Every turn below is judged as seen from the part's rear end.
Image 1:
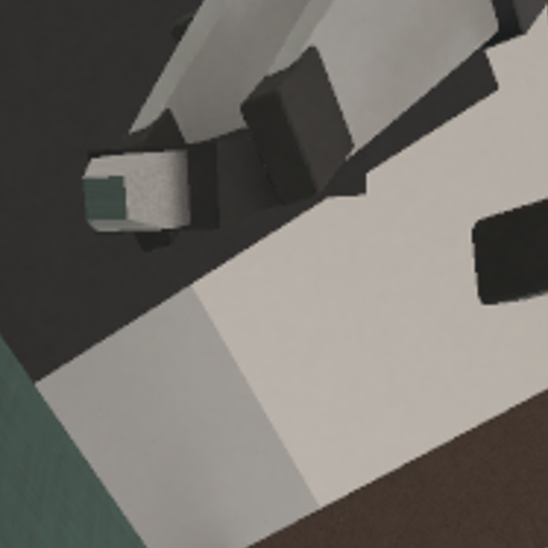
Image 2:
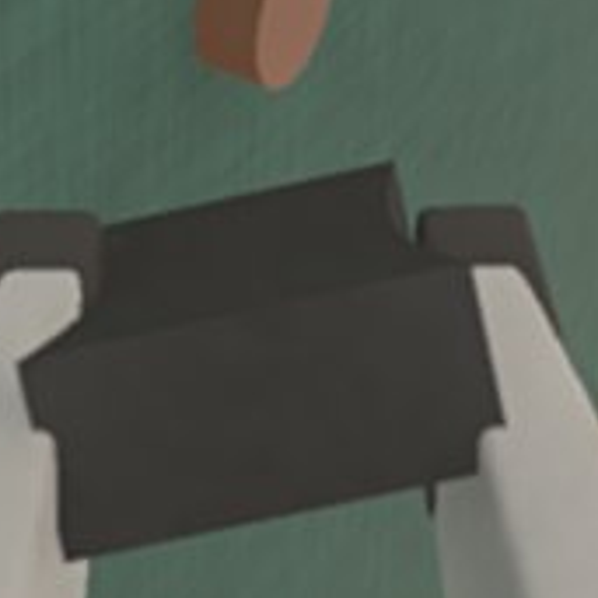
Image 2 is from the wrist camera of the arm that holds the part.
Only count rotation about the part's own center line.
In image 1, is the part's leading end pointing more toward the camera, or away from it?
Toward
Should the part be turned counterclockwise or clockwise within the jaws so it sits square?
Clockwise
